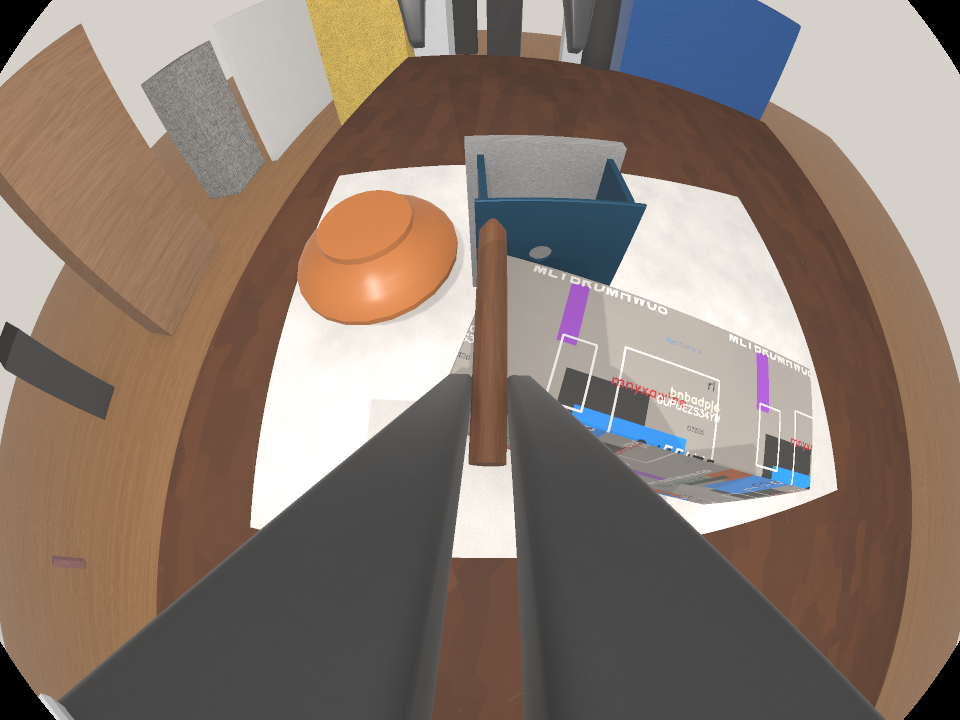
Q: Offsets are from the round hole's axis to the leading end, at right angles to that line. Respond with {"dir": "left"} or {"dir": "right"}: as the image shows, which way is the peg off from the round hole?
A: {"dir": "left"}
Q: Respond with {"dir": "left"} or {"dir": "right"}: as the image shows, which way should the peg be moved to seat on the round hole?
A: {"dir": "right"}
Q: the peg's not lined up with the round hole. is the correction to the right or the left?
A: to the right
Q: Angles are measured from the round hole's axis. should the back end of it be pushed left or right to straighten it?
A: right
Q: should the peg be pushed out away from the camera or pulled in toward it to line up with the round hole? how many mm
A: pushed out away from the camera, 26.8 mm
